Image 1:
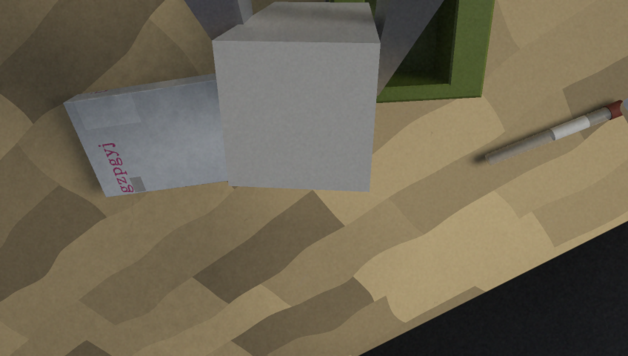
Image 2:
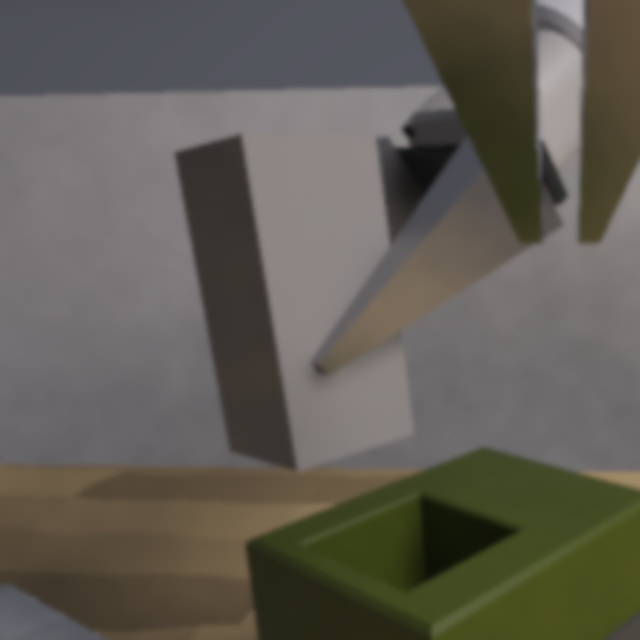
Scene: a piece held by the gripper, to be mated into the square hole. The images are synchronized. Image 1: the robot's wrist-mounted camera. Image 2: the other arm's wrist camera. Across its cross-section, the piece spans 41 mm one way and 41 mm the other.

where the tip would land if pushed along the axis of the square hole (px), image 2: (328, 496)
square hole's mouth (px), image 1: (408, 43)
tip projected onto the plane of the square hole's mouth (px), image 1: (320, 43)
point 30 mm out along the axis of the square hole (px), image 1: (422, 56)
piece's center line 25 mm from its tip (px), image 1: (316, 63)
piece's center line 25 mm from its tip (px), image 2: (310, 365)
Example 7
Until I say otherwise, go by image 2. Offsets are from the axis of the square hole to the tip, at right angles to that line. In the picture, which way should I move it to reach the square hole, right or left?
right
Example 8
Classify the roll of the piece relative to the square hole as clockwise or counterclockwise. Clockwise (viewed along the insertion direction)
clockwise
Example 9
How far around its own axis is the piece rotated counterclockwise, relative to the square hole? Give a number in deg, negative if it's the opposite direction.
-3
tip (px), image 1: (320, 50)
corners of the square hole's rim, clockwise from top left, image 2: (303, 542), (419, 493), (521, 528), (406, 590)
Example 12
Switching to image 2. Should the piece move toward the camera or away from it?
toward
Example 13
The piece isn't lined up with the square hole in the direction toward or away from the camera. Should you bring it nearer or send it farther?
Nearer
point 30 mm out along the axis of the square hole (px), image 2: (406, 436)
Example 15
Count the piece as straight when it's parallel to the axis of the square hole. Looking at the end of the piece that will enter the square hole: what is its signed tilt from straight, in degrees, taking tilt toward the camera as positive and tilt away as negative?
4°
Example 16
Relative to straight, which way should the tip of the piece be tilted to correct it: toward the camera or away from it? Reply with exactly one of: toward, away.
away
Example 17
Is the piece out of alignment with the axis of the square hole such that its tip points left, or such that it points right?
right
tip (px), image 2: (322, 442)
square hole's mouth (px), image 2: (413, 535)
